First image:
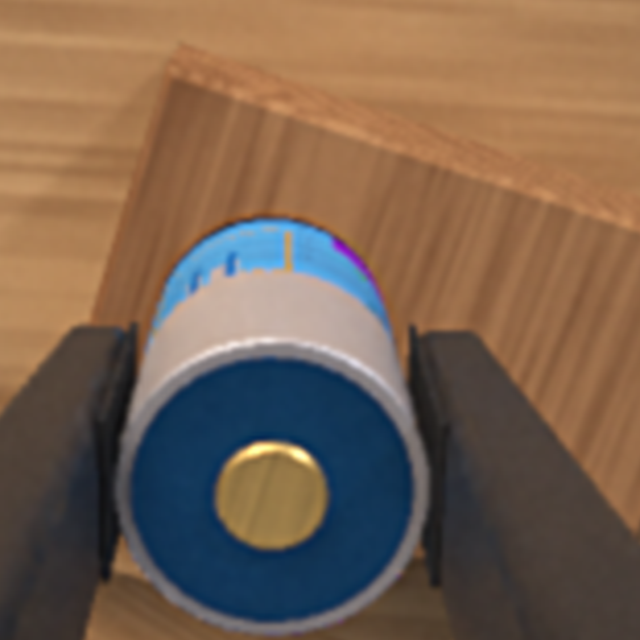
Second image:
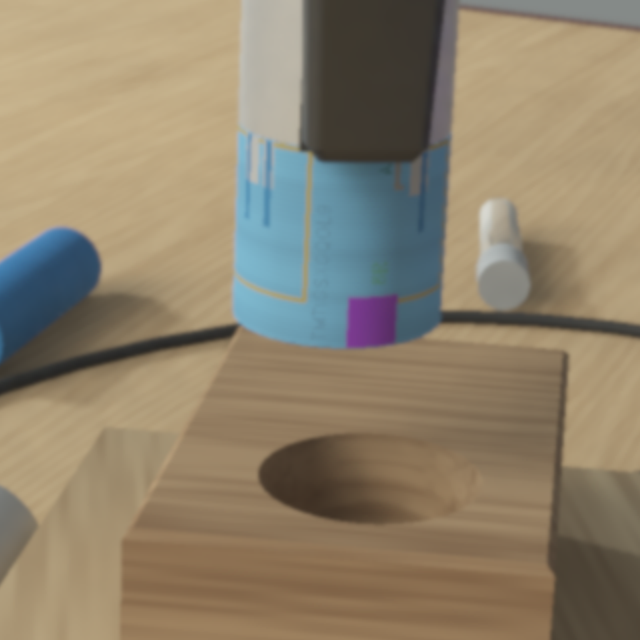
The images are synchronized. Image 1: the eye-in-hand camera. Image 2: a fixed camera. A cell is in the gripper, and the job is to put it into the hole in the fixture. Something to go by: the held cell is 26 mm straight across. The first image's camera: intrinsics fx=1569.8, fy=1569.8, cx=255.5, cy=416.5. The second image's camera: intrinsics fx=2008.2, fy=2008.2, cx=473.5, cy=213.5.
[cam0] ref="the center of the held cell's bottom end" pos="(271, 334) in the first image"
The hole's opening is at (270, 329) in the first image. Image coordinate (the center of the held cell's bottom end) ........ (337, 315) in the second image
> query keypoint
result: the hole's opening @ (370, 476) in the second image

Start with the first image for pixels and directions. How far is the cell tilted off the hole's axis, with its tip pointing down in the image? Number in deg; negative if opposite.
0
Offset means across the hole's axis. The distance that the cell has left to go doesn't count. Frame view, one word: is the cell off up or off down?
up
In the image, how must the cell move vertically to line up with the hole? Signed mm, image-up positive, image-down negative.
-5.3 mm
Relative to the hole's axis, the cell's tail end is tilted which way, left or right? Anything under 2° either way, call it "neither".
neither
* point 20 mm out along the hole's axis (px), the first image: (269, 374)
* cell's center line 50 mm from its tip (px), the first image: (271, 493)
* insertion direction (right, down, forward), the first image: [0.01, -0.31, 0.95]
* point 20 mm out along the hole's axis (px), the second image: (378, 329)
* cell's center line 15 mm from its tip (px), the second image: (342, 200)
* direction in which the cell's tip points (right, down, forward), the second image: [-0.06, 0.96, 0.27]
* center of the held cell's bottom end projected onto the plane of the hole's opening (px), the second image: (329, 477)
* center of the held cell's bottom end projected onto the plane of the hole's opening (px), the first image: (271, 288)
